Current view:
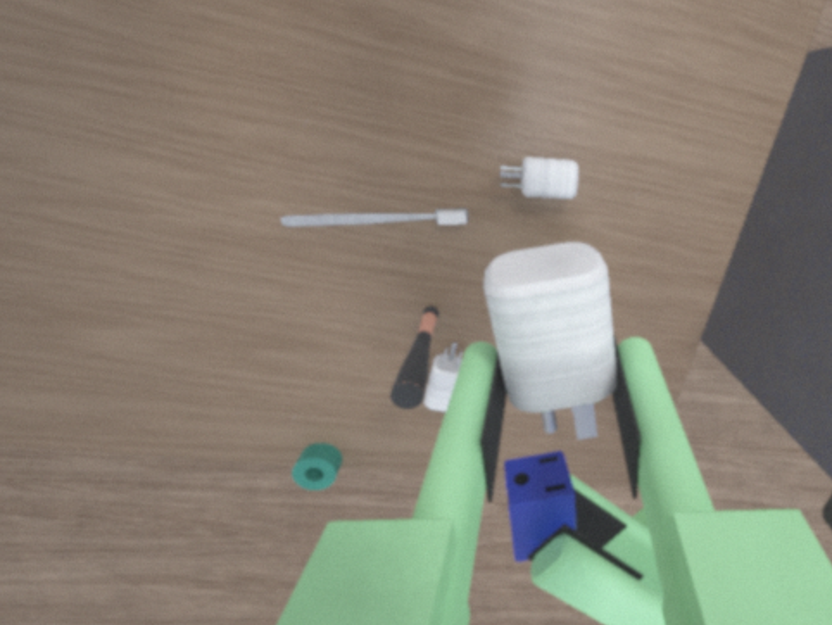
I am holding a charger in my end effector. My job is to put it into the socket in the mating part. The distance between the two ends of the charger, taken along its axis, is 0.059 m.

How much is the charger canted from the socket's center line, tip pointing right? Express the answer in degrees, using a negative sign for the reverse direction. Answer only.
6
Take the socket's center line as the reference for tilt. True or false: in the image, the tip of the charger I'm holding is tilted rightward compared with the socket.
True
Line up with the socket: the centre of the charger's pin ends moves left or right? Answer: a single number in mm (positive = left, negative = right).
11.1
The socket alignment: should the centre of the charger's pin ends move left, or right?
left
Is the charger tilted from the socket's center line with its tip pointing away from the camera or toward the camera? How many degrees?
1° away
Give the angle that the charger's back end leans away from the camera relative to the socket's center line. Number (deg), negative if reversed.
-1
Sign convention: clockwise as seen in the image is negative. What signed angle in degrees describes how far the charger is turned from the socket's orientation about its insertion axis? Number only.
-6
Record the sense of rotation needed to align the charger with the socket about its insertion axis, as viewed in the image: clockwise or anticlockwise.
anticlockwise
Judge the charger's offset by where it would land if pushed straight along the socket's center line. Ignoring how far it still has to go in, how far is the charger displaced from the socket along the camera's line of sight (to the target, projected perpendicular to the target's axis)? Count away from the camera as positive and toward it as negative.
-2.9 mm
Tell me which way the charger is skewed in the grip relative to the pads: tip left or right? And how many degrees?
6° right
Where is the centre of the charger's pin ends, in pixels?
(568, 425)
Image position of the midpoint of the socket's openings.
(537, 475)
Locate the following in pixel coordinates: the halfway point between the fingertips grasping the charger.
(558, 362)
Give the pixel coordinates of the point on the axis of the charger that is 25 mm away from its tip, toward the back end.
(558, 363)
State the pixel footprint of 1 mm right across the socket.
2.8
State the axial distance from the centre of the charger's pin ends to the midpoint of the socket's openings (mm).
25.1
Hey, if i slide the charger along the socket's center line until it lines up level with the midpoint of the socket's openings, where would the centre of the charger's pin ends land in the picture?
(569, 481)
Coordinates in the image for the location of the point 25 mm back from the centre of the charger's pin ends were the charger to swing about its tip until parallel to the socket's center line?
(567, 361)
